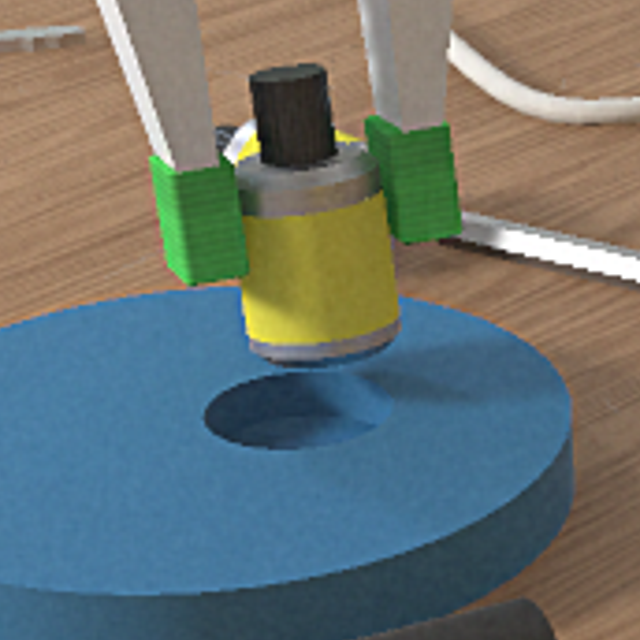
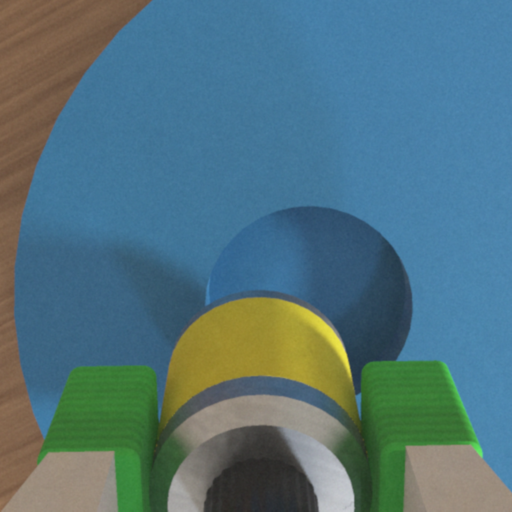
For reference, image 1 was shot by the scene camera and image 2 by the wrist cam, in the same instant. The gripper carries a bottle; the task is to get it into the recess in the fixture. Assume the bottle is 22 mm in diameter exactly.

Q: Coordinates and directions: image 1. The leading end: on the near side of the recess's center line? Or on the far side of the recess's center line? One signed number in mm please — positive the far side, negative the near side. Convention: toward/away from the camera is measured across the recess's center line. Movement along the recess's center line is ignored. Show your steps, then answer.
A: Image 1: leading end at (328, 349), recess at (298, 409)
Image 2: leading end at (258, 364), recess at (308, 308)
Let g be the gap along the axis, d the offset away from image 1's camera, and s the offset to the right in image 1
s ≈ 5.0 mm
In image 1 it looks 8.2 mm out along the axis: 0.91 g + 0.41 d = 8.2
In image 2 it looks 6.3 mm out along the axis: 0.3 g + 0.9 d - 0.32 s = 6.3
Solving: g = 5.9 mm, d = 6.8 mm
So: 6.8

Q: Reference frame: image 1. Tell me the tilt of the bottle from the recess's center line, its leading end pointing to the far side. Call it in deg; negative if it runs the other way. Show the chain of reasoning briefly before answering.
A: Leading end at (328, 349)
30 mm back along its center line: (297, 145)
If it were straight, that would be at (310, 151)
The difference has a component of 9.0 px to the far side
At about 2.4 px/mm, that's 9.0 / 2.4 = 3.8 mm
Its tail end leans asin(3.8 / 30) = 7° that way, so its leading end points to the near side
So: -7

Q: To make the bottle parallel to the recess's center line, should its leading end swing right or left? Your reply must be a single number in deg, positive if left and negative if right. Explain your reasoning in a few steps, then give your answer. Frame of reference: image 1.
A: Leading end at (328, 349)
30 mm back along its center line: (297, 145)
If it were straight, that would be at (310, 151)
The difference has a component of 12.4 px left
At about 7.17 px/mm, that's 12.4 / 7.17 = 1.7 mm
Its tail end leans asin(1.7 / 30) = 3° that way, so its leading end points right
So: 3
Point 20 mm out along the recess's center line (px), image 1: (286, 279)
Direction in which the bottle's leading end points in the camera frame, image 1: [0.10, 0.92, 0.39]
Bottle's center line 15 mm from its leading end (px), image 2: (259, 430)
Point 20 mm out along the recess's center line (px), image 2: (314, 363)
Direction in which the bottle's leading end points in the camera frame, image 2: [-0.02, -0.29, 0.96]
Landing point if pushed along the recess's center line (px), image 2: (259, 347)
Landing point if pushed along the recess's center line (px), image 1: (331, 387)

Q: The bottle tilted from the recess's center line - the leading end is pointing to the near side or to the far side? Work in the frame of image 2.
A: Near side

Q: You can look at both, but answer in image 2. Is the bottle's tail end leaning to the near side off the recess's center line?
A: No
